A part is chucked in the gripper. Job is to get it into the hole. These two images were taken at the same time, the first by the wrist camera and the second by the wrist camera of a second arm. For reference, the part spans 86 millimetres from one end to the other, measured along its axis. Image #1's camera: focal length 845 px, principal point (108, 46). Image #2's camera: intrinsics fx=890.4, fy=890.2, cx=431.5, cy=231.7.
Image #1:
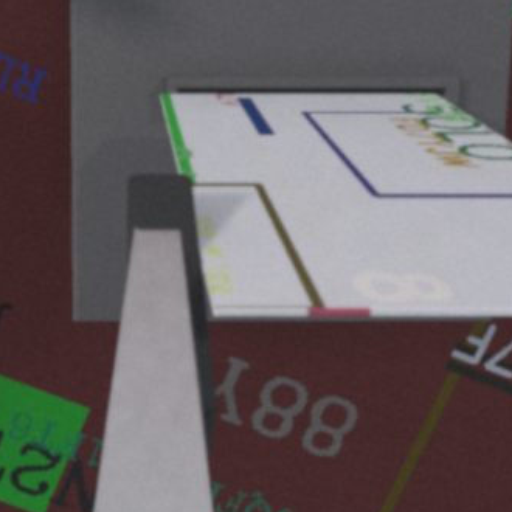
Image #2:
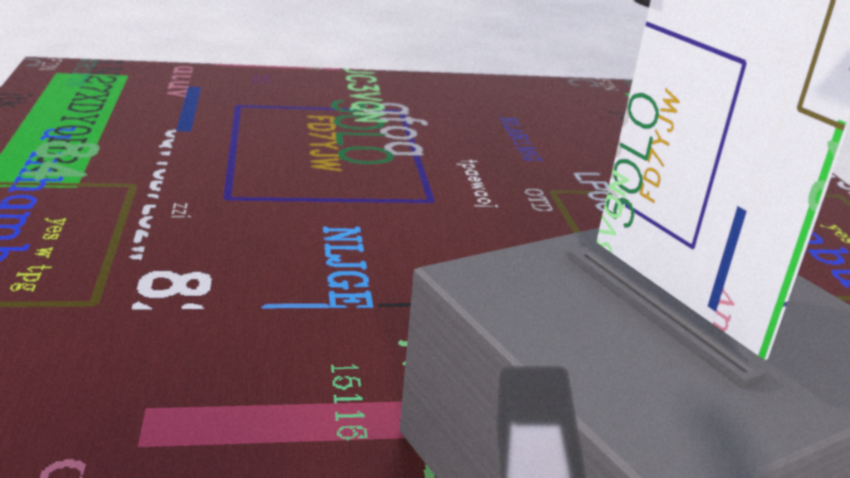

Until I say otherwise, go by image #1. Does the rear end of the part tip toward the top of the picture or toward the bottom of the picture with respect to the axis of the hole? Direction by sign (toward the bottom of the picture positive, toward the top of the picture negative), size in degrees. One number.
2

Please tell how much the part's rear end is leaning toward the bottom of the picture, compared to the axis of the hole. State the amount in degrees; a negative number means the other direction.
2

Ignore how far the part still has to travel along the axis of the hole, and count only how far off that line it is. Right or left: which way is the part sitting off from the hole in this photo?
left

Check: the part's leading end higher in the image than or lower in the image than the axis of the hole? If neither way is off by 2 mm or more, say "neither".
neither

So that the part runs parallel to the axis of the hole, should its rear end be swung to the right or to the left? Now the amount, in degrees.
0°
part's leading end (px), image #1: (297, 96)
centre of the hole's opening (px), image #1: (312, 93)
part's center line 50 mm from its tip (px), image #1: (377, 184)
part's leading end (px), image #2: (673, 295)
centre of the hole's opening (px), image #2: (658, 305)
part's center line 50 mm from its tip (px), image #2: (731, 86)
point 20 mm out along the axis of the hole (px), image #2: (676, 231)
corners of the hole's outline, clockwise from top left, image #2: (585, 254), (589, 253), (745, 366), (741, 368)
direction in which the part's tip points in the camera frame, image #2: [-0.11, 0.89, 0.45]
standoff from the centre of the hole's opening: 5.4 mm
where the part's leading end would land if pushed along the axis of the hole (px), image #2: (668, 315)
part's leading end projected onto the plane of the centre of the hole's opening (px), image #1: (292, 90)

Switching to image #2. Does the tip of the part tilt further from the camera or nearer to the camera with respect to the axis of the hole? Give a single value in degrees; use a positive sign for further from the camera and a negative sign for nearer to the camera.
-1

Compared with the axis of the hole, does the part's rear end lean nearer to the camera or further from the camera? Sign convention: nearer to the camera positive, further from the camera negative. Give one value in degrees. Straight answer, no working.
-1
